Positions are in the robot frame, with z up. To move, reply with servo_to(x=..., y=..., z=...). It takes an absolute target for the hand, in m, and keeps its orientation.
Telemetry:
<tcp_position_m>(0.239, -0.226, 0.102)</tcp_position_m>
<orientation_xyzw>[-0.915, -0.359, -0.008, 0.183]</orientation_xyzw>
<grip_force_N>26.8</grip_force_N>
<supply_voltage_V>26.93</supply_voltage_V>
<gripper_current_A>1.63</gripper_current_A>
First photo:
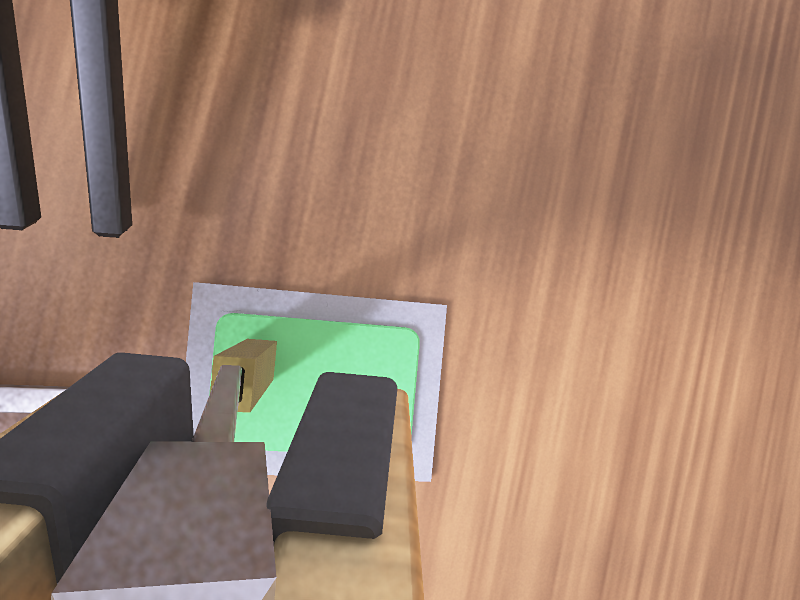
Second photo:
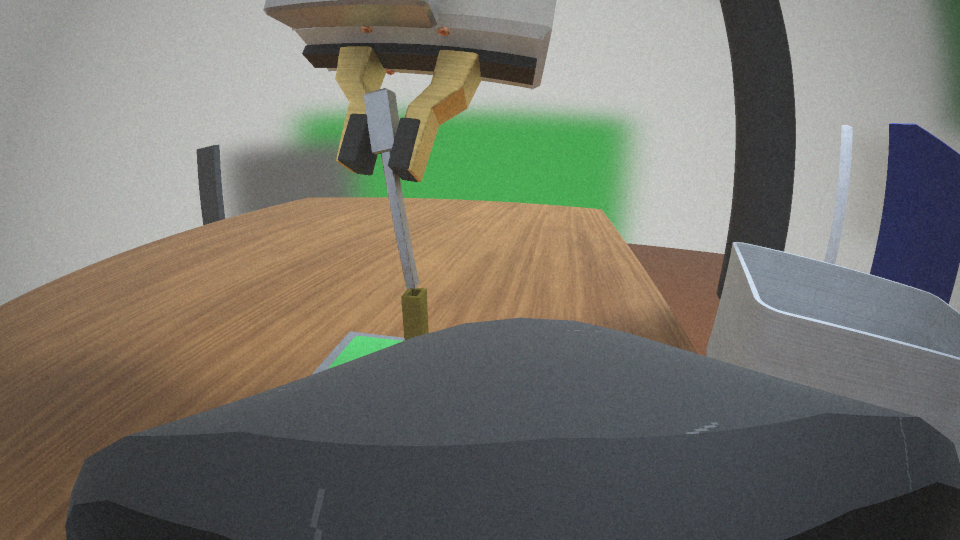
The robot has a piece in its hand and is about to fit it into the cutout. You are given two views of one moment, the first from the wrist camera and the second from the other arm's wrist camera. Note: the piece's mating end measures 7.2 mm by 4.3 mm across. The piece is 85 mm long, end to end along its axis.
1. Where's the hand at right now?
(0.239, -0.226, 0.102)
